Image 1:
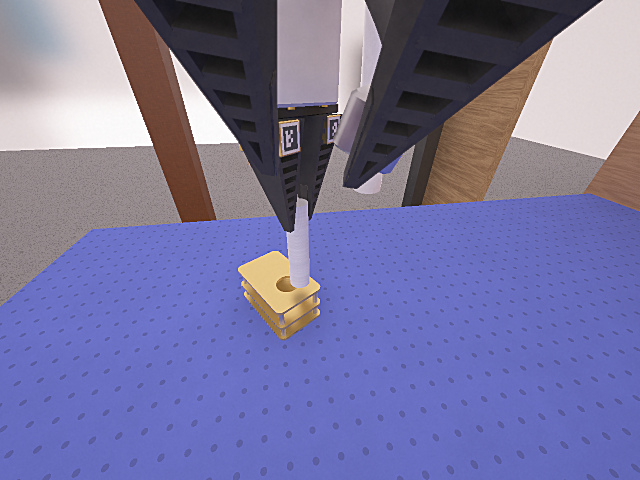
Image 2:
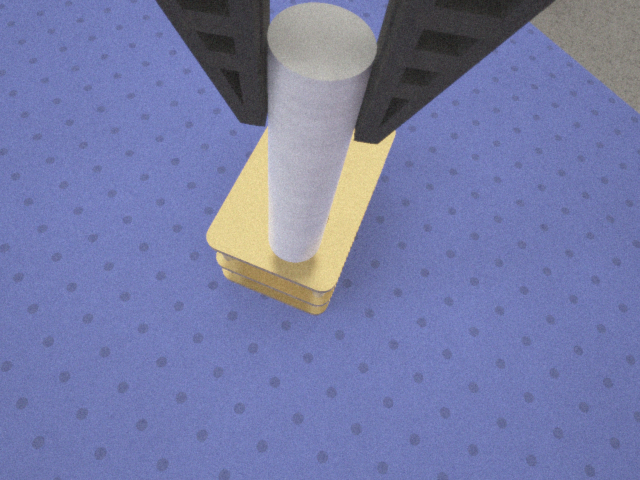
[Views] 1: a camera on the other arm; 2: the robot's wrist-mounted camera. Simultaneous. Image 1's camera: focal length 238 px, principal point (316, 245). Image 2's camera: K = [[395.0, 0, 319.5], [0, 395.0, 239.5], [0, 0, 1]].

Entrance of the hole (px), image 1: (287, 283)
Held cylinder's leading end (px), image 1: (300, 281)
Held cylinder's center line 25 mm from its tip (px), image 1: (298, 259)
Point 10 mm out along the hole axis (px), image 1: (286, 276)
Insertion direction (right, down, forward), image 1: [0.00, 0.82, 0.58]
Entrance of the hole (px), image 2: (299, 211)
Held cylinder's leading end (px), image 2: (295, 237)
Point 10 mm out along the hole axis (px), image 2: (300, 199)
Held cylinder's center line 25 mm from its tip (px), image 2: (300, 201)
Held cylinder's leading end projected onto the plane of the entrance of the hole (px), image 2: (294, 249)
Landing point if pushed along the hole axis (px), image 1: (300, 290)
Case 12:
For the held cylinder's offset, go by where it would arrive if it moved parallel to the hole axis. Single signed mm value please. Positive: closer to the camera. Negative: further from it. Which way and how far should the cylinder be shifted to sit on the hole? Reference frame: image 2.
-15.8
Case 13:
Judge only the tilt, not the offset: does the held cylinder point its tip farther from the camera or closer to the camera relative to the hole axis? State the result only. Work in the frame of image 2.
Closer
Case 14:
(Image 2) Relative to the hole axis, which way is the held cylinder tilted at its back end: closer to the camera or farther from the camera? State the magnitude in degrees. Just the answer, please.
2° farther
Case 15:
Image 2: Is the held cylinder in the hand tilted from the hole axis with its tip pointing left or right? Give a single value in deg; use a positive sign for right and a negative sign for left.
-3
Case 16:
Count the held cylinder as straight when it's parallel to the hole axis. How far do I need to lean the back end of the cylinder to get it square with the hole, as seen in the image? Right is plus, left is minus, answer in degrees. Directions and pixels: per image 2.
-3°
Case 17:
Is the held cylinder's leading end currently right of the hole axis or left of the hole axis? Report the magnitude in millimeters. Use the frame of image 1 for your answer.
12.0 mm right
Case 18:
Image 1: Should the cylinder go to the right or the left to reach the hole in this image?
The left
